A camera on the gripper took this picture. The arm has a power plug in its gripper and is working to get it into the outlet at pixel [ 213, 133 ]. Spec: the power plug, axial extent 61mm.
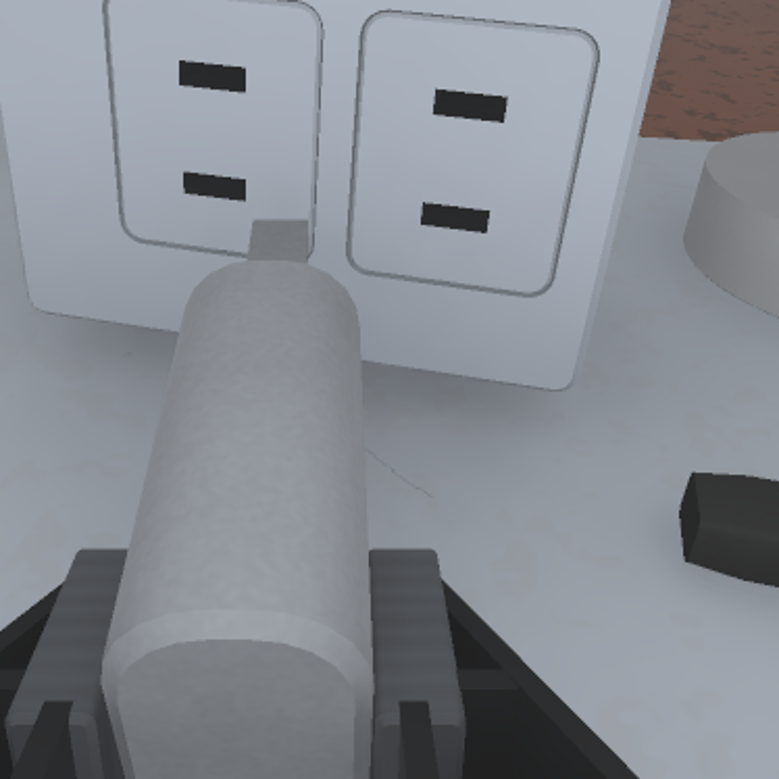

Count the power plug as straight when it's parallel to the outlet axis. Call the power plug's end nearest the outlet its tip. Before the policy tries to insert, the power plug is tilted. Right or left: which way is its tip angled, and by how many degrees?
Left, 11.4 degrees

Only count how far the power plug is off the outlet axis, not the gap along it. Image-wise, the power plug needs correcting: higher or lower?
Higher

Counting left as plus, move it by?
8.1 mm

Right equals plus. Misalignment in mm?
8.1 mm

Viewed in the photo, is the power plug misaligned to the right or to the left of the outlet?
Right

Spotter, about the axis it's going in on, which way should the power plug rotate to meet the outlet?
Clockwise

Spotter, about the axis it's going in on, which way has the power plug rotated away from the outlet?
Counterclockwise

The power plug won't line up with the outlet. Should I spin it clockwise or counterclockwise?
Spin it 2.6° clockwise.

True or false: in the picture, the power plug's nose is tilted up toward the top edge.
True
